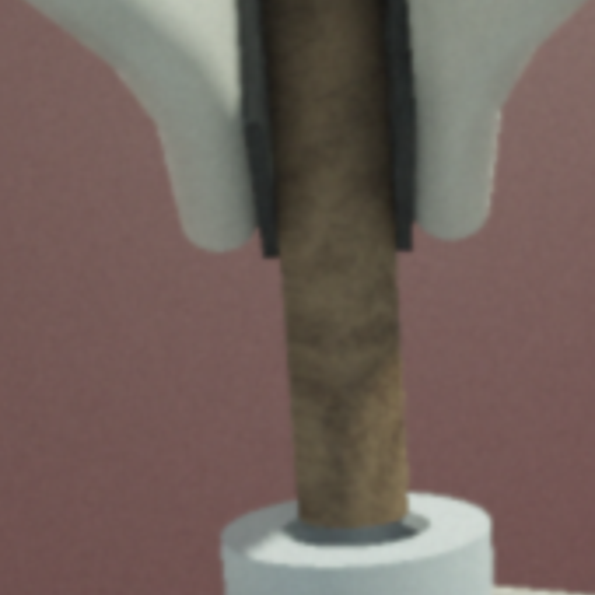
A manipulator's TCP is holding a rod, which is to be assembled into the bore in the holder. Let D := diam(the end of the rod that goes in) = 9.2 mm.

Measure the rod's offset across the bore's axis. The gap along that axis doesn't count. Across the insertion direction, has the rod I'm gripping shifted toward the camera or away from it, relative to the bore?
It has shifted away from the camera.
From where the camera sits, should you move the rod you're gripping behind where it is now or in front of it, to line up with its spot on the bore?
In front
